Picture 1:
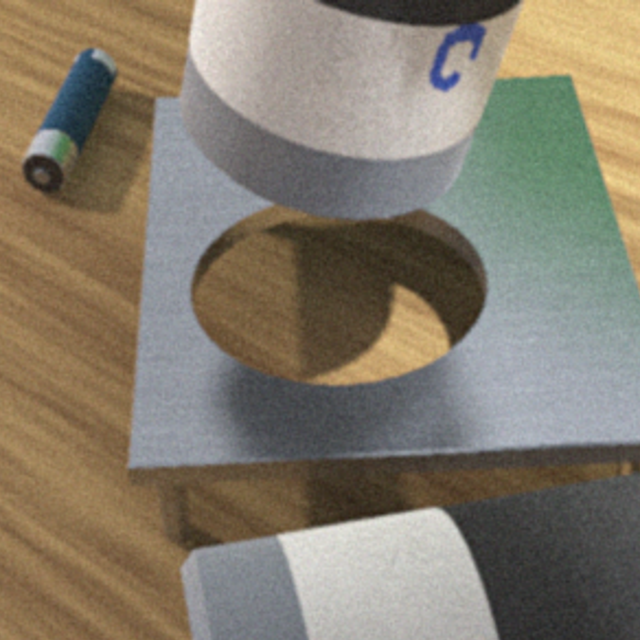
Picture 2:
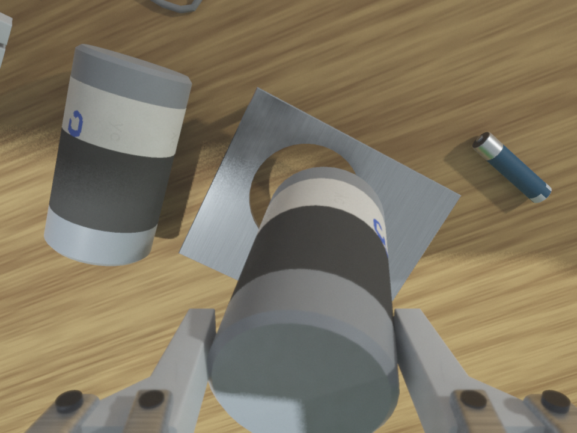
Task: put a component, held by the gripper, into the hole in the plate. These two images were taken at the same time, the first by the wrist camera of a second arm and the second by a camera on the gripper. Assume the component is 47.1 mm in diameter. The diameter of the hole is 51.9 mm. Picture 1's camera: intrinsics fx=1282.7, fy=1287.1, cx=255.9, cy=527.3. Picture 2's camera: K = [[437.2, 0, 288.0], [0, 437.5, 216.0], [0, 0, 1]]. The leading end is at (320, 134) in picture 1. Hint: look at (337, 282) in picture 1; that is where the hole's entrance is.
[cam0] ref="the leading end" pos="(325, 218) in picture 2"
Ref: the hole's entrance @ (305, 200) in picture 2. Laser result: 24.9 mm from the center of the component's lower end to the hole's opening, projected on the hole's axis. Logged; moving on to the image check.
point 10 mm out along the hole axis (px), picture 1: (337, 235)
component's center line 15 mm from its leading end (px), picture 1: (342, 52)
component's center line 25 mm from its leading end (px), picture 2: (320, 252)
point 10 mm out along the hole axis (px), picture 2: (306, 205)
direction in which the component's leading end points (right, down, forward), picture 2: [0.15, -0.48, 0.87]
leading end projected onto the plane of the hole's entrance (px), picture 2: (321, 202)
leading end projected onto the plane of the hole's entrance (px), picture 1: (323, 257)
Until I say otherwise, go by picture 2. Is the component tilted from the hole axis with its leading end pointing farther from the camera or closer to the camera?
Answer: closer
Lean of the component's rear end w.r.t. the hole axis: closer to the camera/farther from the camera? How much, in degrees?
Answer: 10° farther
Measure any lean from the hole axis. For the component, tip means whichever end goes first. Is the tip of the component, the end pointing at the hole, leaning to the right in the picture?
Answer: Yes
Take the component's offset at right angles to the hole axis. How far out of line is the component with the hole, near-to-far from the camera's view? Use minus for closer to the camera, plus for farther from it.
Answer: +2.8 mm
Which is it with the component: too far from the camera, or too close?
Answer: Too far from the camera, 2.8 mm.
